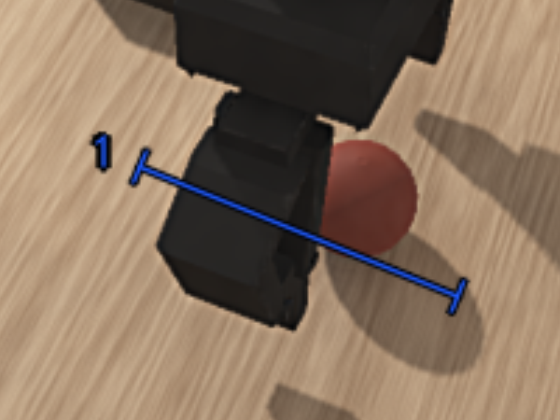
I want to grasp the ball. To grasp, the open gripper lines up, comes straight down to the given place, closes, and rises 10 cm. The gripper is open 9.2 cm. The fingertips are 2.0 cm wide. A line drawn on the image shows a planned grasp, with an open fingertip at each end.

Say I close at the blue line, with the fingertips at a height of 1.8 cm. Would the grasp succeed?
No.
